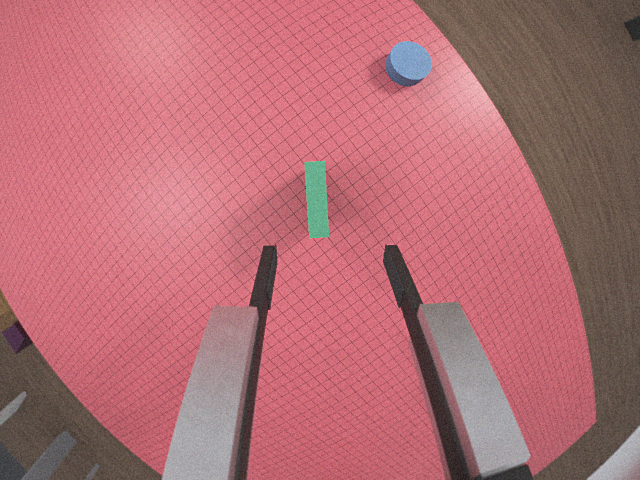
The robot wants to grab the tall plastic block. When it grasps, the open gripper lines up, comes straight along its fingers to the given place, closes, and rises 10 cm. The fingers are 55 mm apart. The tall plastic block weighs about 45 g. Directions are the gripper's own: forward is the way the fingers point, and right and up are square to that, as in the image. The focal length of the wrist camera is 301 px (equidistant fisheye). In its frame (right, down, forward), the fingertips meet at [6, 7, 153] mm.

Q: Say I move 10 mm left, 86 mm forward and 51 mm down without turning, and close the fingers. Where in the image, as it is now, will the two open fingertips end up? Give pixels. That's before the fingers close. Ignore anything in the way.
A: [278, 248] and [344, 248]

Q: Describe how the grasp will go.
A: The fingers miss it, and close on air.
